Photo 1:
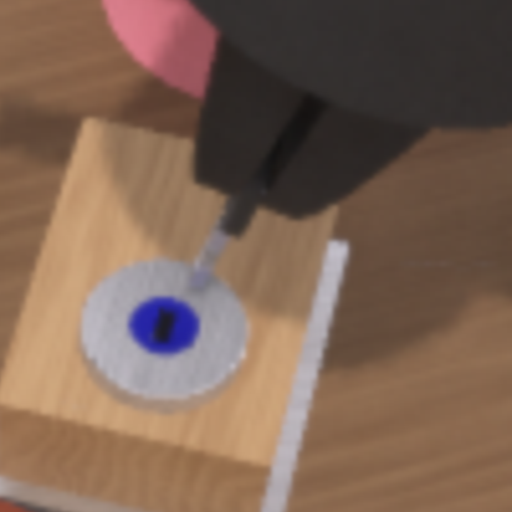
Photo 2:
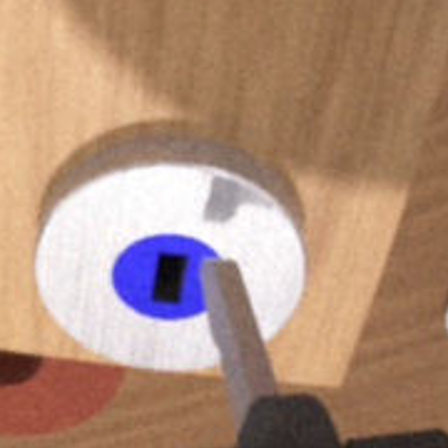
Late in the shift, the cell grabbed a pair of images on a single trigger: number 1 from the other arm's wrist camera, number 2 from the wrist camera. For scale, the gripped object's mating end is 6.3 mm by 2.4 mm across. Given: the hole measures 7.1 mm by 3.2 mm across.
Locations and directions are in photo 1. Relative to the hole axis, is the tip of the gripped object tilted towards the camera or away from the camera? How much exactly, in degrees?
Away, 1°

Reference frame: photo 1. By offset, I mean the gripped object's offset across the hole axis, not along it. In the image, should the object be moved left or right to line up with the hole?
Left

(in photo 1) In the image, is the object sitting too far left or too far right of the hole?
Right

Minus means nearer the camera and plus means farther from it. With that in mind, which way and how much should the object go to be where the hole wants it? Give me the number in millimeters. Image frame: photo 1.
-6.3 mm

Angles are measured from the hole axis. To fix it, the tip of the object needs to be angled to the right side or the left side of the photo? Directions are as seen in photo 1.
It needs to be angled to the right side.

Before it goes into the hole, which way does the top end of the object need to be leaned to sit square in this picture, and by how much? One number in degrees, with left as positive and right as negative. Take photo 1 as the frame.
12°
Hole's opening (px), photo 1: (164, 326)
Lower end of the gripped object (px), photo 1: (196, 281)
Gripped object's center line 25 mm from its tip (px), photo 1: (243, 191)
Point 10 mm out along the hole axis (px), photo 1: (169, 289)
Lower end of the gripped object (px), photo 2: (212, 265)
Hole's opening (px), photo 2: (169, 278)
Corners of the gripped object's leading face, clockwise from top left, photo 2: (202, 257), (226, 257), (223, 272), (199, 272)
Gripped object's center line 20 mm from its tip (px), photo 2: (260, 428)
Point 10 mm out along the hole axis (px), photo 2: (164, 347)
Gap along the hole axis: 4.9 mm
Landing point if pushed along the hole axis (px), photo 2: (213, 232)
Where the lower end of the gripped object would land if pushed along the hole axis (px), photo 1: (193, 299)
